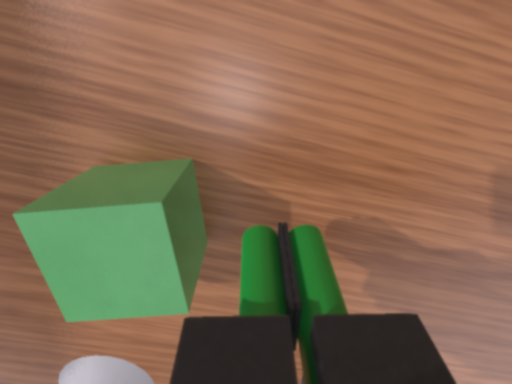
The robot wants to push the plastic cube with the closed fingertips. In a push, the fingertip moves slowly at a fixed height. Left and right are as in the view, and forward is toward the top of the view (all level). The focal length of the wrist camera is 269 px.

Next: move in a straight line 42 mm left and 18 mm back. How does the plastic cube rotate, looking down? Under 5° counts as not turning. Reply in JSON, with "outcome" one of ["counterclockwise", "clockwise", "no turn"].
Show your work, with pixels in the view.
The push goes from (281, 243) to (173, 283).
In the view, it goes mostly left.
The center of mass is at (135, 231). Projected to the push's height, it's at (118, 255).
The push's line passes below the center of mass.
Pushing left, below the center of mass, turns it clockwise.
Answer: {"outcome": "clockwise"}
